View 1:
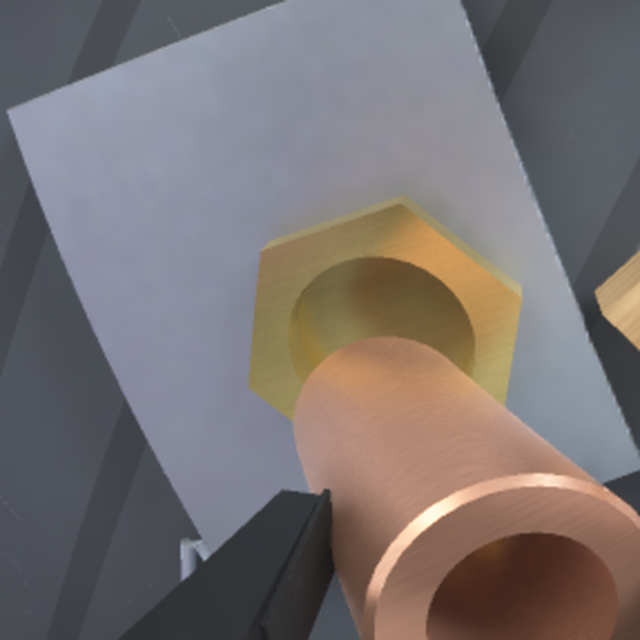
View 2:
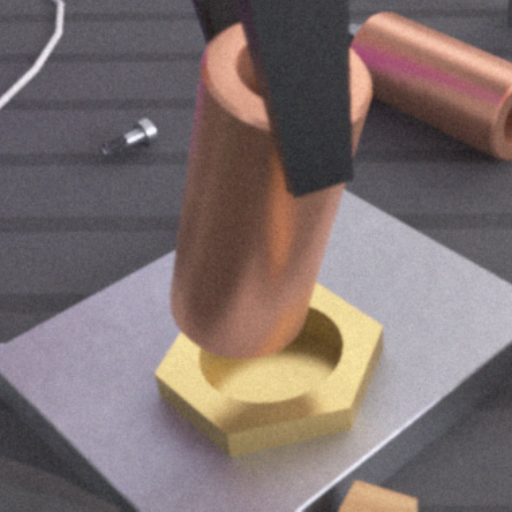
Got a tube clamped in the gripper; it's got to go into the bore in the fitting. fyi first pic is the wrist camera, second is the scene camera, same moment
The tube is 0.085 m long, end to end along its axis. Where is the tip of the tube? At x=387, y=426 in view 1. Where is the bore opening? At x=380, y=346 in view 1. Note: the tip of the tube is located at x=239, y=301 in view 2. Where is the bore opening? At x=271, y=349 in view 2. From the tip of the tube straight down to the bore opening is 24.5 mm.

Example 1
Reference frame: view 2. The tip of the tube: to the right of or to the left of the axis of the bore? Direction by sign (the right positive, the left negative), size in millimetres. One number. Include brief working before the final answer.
Tip at x=239, y=301, bore at x=271, y=349
Gap along the axis ≈ 24.5 mm
Pushed straight in, it lands at x=249, y=365
Its miss has a component of 24.4 px to the left
Scale that way ≈ 3.47 px/mm
Offset = 24.4 / 3.47 = 7.0 mm
Final answer: -7.0
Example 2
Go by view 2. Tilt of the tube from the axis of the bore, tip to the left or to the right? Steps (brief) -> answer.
Tip at x=239, y=301
50 mm back along its center line: x=265, y=179
If it were straight, that would be at x=216, y=149
The difference has a component of 44.6 px to the right
At about 4.12 px/mm, that's 44.6 / 4.12 = 10.8 mm
Its back end leans asin(10.8 / 50) = 12° that way, so its tip points to the left
Final answer: left
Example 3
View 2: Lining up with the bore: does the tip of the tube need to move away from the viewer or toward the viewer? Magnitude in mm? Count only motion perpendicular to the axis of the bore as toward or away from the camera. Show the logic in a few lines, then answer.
View 2: tip at x=239, y=301, bore at x=271, y=349
View 1: tip at x=387, y=426, bore at x=380, y=346
Let g be the gap along the axis, d the offset away from view 2's camera, and s the offset to the right in view 2
s ≈ -7.0 mm
In view 2 it looks 14.3 mm out along the axis: 0.73 g + 0.68 d + 0.01 s = 14.3
In view 1 it looks 5.9 mm across the axis (right is positive): -1.0 d - 0.09 s = 5.9
Solving: g = 24.6 mm, d = -5.3 mm
Final answer: 5.3 mm away
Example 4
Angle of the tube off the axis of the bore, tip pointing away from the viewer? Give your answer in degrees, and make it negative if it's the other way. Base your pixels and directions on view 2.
14
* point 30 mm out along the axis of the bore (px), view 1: x=363, y=401
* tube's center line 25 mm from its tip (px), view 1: x=413, y=465
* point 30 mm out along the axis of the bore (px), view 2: x=260, y=270
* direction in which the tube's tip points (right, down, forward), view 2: [-0.25, 0.67, 0.70]
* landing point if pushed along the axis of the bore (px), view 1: x=398, y=379
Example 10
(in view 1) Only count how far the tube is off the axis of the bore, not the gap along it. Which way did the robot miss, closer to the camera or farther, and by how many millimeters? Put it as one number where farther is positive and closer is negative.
+6.7 mm
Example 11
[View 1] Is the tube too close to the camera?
No.
